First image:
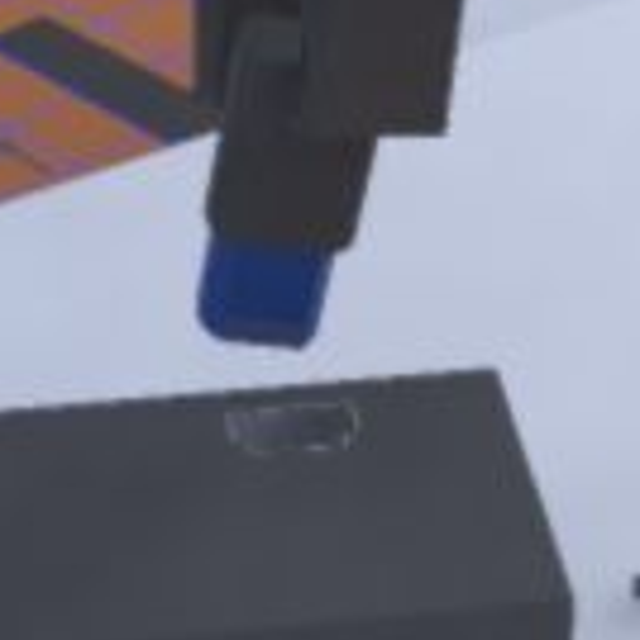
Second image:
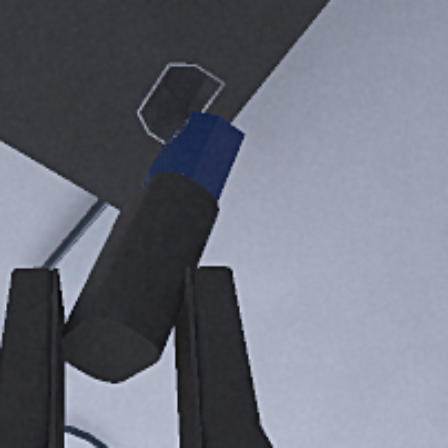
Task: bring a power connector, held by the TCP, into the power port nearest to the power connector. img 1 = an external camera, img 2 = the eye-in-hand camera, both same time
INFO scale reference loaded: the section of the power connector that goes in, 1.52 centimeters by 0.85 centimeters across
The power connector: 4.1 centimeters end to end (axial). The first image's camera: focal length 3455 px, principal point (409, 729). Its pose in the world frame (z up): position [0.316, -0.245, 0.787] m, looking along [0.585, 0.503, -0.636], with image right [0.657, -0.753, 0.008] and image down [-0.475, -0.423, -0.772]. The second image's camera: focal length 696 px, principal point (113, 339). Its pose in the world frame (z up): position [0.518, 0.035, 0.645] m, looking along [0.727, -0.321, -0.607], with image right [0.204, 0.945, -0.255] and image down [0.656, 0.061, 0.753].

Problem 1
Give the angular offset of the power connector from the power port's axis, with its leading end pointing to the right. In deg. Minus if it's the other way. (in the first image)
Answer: -11

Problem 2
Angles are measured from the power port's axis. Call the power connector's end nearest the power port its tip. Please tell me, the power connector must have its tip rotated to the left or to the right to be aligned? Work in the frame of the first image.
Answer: To the right.

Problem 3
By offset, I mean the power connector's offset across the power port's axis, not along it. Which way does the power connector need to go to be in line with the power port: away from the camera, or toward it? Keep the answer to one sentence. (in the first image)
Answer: It needs to go toward the camera.

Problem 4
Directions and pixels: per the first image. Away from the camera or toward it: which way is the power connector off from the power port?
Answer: away

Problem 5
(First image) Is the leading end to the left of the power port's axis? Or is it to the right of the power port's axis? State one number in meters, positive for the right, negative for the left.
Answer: -0.0045

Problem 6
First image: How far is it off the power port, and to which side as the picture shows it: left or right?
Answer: 4.5 mm to the left
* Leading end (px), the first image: (256, 328)
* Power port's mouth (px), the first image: (293, 427)
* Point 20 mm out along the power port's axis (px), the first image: (291, 295)
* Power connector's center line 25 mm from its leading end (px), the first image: (293, 159)
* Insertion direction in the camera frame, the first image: [-0.01, 0.77, 0.64]
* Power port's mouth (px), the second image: (175, 103)
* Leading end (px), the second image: (197, 144)
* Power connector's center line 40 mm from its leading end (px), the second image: (107, 346)
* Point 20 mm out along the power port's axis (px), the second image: (150, 172)
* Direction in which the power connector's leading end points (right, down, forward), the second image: [0.36, -0.82, 0.45]
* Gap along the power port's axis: 0.0124 m
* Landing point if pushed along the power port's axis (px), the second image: (210, 102)
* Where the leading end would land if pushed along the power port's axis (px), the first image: (258, 409)

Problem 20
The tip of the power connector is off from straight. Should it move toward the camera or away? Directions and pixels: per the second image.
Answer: away

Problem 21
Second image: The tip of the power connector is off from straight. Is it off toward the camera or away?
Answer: toward

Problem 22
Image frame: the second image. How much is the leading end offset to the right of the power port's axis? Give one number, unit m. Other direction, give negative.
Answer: 0.0057

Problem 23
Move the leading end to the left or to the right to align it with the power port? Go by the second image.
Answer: Left

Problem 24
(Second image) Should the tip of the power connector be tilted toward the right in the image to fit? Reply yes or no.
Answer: no

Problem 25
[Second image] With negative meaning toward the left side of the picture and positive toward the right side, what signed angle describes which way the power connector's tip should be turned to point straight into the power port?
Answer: -5°
